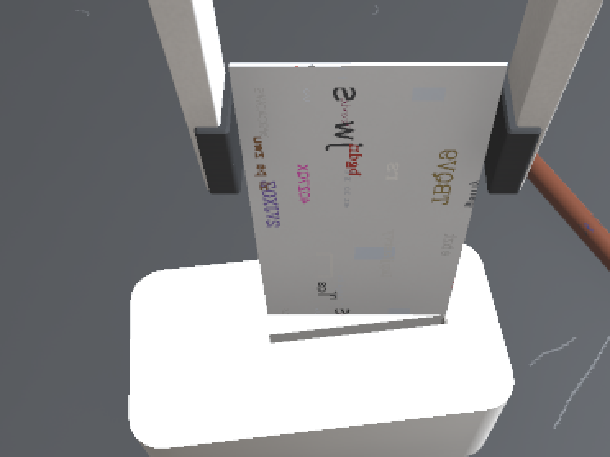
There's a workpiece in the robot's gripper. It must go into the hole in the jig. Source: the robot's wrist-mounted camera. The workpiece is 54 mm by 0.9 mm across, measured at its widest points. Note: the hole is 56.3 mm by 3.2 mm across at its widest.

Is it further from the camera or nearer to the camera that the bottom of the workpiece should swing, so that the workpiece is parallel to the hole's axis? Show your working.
Bottom at (356, 314)
50 mm back along its center line: (362, 196)
If it were straight, that would be at (362, 204)
The difference has a component of 8.1 px further from the camera
At about 3.26 px/mm, that's 8.1 / 3.26 = 2.5 mm
Its top leans asin(2.5 / 50) = 3° that way, so its bottom points nearer to the camera
=> Further
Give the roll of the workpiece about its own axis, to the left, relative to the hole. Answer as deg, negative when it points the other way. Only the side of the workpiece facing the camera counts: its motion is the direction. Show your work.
Across its bottom, its midline runs from (272, 314) to (441, 314)
Matched to the hole, that would run from (272, 323) to (439, 305)
So it's rolled about 7° to the left
=> 7
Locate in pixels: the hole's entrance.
(357, 328)
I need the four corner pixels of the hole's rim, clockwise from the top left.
(268, 333), (443, 314), (445, 322), (269, 342)
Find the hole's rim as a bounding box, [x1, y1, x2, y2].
[268, 314, 445, 342]
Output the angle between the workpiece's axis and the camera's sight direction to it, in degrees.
34°
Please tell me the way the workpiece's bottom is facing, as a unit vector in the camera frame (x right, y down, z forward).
[0.01, 0.50, 0.86]
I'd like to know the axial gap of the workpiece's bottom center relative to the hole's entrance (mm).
10.0 mm
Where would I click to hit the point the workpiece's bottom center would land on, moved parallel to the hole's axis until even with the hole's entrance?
(356, 330)
